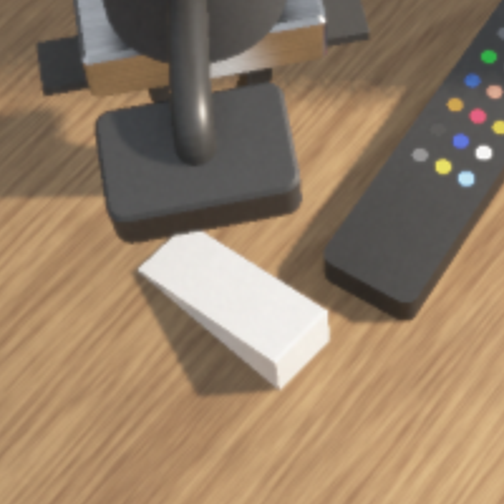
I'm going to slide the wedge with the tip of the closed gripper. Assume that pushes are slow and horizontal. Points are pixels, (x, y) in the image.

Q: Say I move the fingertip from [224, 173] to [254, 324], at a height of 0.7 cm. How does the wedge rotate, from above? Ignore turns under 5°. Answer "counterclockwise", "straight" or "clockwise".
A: counterclockwise
